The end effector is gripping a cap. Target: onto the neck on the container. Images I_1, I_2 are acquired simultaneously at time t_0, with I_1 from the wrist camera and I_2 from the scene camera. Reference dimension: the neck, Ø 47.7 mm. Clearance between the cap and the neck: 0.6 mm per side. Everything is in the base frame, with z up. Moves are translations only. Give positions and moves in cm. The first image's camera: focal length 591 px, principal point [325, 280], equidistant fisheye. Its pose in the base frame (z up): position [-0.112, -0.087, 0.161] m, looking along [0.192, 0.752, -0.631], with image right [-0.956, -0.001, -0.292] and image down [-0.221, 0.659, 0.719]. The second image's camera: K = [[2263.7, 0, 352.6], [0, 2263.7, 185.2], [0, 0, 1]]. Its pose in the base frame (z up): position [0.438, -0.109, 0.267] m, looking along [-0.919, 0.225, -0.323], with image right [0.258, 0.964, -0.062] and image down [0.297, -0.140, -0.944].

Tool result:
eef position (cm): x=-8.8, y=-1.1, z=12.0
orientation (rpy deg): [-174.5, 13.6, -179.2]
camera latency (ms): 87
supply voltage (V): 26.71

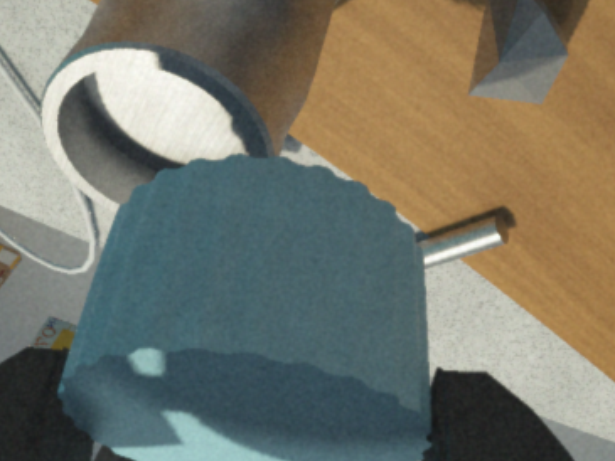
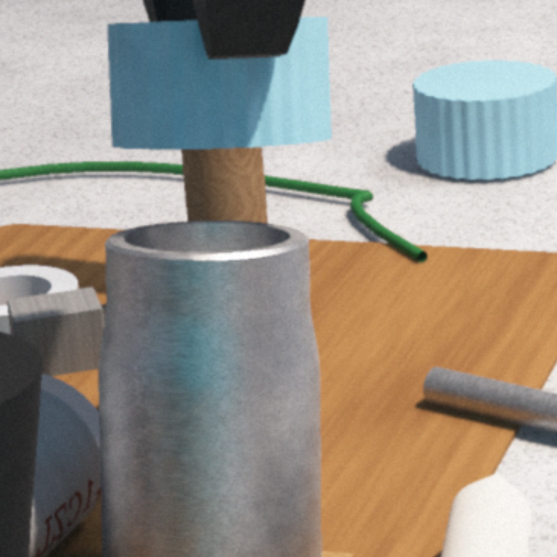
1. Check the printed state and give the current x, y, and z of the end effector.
x=-8.8, y=-1.1, z=12.0

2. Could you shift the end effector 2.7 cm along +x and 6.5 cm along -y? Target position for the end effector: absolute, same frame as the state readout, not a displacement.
x=-6.1, y=-7.6, z=12.0

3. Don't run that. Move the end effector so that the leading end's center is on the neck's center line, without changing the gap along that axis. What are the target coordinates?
x=-6.3, y=-2.0, z=12.5
